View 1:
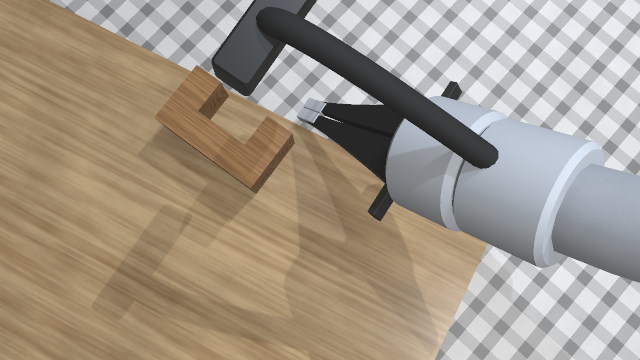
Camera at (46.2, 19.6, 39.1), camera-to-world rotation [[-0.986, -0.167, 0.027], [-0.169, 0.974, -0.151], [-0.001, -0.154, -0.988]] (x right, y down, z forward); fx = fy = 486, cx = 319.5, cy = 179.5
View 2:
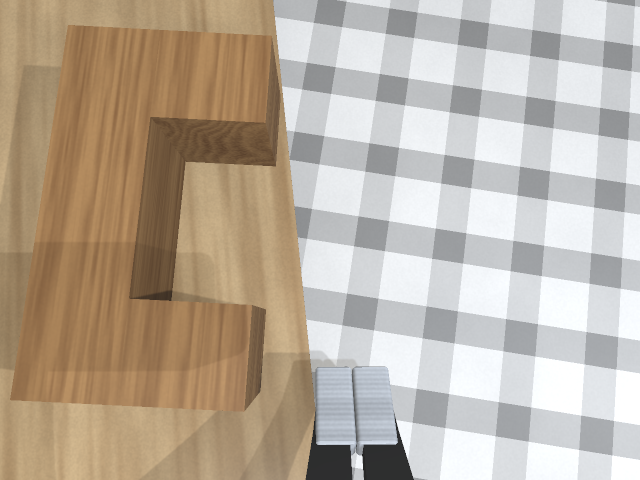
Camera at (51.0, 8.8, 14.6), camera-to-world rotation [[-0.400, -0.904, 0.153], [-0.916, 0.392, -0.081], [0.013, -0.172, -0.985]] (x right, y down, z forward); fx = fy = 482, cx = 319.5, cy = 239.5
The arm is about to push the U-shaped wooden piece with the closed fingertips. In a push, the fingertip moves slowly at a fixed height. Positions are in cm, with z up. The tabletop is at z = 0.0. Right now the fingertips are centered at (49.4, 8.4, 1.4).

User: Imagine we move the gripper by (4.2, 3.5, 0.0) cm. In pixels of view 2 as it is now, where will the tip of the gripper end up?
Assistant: (171, 280)

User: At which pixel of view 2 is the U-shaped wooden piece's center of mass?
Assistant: (154, 219)

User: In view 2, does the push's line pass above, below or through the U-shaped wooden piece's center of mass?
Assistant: Below it

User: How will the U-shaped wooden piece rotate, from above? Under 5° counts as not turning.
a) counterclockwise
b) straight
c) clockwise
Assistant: c

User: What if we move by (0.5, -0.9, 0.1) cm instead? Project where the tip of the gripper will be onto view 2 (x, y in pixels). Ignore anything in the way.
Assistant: (375, 341)

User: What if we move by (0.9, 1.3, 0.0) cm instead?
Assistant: (294, 361)
